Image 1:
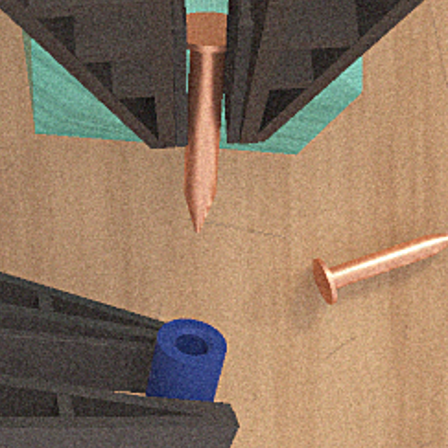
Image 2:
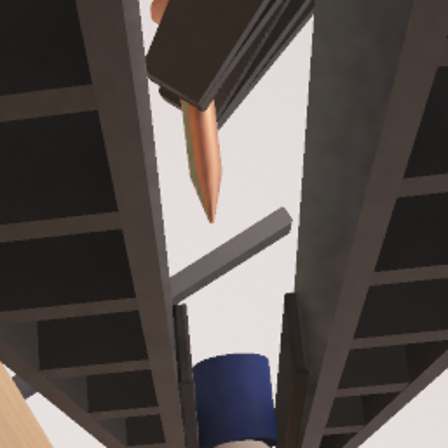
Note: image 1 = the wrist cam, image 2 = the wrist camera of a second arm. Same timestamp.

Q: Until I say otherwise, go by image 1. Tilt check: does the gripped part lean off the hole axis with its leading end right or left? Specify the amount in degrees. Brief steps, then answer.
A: Leading end at (197, 231)
30 mm back along its center line: (207, 52)
If it were straight, that would be at (236, 54)
The difference has a component of 28.6 px left
At about 7.36 px/mm, that's 28.6 / 7.36 = 3.9 mm
Its tail end leans asin(3.9 / 30) = 7° that way, so its leading end points right
So: right, 7 degrees
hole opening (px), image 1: (192, 341)
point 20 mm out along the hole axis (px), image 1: (215, 241)
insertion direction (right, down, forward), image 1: [-0.12, 0.83, 0.54]
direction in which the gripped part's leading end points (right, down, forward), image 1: [0.01, 0.84, 0.54]
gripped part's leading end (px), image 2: (211, 222)
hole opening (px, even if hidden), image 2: (230, 365)
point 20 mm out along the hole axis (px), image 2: (218, 237)
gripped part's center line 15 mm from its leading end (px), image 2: (200, 124)
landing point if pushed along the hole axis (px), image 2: (225, 359)
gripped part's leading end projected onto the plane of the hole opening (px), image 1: (174, 338)
